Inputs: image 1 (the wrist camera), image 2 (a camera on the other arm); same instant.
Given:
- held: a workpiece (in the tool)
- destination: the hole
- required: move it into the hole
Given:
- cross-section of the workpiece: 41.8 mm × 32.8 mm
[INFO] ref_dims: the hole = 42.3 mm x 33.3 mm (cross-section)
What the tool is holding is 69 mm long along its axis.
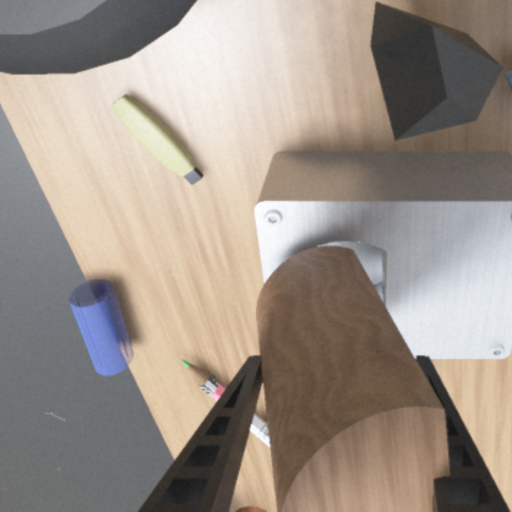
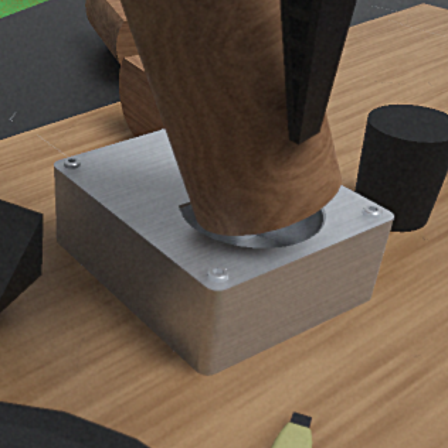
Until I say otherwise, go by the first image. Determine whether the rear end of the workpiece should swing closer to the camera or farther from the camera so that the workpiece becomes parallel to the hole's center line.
Farther
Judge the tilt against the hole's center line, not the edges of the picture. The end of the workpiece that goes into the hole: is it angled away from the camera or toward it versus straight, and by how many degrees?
Away from the camera, 16°
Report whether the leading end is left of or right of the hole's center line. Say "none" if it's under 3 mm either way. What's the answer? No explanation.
Left
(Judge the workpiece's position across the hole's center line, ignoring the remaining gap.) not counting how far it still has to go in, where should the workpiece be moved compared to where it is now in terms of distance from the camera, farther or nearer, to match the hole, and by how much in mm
farther, 1.6 mm
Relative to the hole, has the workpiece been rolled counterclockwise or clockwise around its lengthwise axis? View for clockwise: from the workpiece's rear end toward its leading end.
Counterclockwise
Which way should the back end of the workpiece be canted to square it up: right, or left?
It should be canted left.
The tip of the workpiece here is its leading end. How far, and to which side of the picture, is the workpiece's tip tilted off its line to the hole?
14° to the left
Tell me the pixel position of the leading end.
[323, 307]
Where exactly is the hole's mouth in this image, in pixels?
[347, 292]
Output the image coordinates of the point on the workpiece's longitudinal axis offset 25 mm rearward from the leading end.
[340, 356]
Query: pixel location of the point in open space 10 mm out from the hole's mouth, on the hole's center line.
[346, 315]
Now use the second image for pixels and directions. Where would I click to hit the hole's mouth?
[251, 207]
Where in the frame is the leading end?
[266, 195]
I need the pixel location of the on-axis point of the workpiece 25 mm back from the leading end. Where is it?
[243, 117]
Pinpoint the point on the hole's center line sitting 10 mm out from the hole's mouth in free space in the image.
[255, 178]
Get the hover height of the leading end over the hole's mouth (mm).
8.5
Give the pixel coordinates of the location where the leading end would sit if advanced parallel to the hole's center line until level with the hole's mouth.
[262, 220]
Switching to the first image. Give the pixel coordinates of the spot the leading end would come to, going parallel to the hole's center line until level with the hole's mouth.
[325, 287]
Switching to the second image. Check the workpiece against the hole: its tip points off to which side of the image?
Right
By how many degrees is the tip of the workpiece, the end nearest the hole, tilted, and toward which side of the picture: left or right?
22° to the right
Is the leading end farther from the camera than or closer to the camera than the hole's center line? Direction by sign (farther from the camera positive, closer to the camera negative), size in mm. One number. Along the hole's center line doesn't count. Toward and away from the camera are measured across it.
-6.6
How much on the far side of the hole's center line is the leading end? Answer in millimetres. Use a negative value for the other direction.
-6.6
